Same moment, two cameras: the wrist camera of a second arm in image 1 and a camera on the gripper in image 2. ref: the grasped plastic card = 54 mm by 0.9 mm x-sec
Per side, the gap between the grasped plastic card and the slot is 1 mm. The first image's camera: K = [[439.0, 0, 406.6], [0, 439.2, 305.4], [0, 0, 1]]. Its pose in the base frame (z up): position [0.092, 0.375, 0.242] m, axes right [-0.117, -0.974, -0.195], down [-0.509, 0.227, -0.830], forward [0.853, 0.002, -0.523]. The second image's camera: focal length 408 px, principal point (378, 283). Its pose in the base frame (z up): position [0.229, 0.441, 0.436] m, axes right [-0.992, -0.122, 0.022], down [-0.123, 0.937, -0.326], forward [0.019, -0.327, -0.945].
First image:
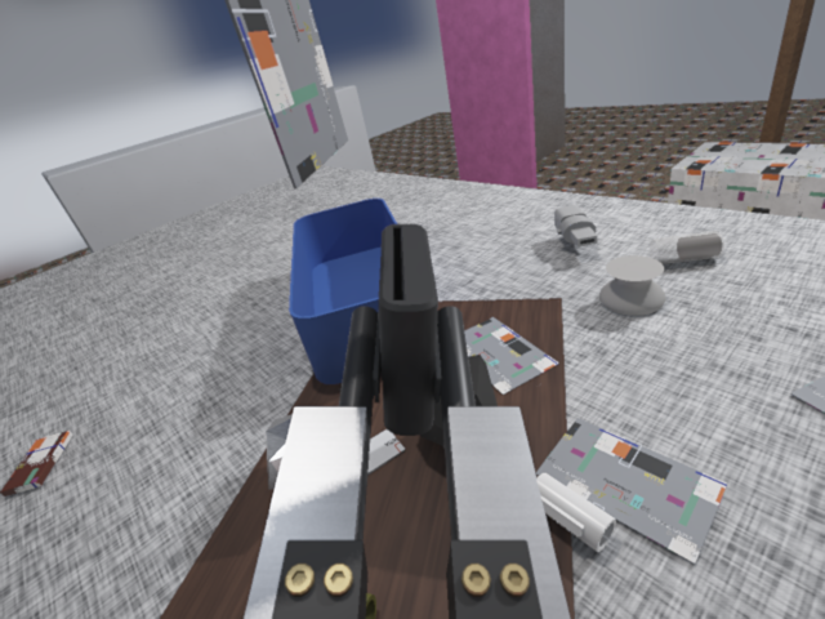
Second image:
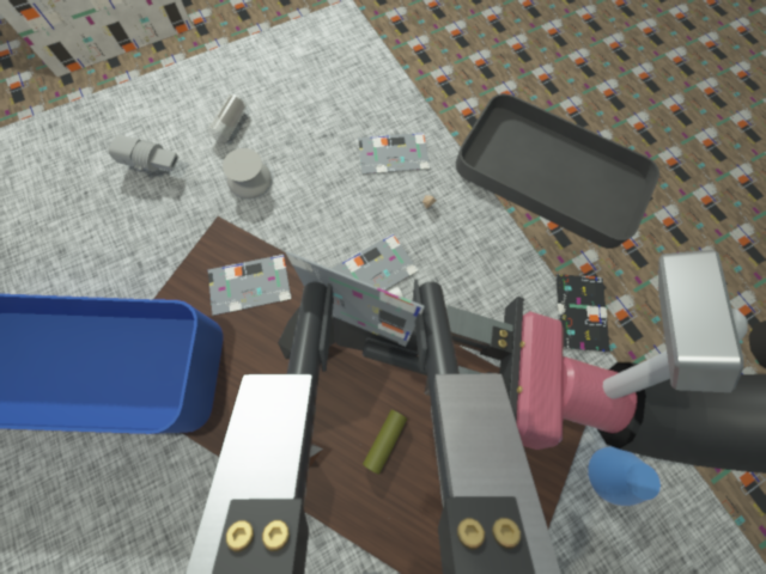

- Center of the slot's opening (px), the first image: (397, 257)
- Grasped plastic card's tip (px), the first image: (325, 161)
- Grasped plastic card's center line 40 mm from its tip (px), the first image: (279, 16)
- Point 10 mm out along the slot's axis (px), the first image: (397, 229)
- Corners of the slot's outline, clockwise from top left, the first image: (393, 226), (400, 226), (403, 299), (393, 299)
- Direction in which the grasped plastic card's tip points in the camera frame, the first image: [0.22, 0.83, 0.52]
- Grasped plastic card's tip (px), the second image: (360, 327)
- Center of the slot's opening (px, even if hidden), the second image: (380, 317)
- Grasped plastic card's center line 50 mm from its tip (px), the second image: (357, 304)
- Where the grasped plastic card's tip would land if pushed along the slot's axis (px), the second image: (359, 346)
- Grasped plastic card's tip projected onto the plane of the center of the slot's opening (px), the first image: (334, 247)
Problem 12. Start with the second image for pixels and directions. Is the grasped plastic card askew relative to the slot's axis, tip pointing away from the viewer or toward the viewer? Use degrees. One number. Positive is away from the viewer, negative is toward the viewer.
12.5
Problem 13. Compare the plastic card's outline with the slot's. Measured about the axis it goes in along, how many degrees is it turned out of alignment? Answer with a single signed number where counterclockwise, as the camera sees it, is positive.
-10.4 degrees
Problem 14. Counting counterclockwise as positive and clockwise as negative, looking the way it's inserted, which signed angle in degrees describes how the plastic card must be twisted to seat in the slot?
10.4°
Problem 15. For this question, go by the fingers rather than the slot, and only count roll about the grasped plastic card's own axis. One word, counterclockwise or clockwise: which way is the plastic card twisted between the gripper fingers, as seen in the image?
clockwise
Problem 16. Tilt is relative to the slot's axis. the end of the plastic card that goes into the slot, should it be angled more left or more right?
left
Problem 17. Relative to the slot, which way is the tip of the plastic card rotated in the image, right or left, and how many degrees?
Right, 1.8 degrees
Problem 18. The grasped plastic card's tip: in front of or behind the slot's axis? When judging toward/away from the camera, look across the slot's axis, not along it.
In front
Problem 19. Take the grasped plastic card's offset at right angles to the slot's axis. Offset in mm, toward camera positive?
22 mm
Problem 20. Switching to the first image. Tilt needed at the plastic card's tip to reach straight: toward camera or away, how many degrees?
Away, 1.5°
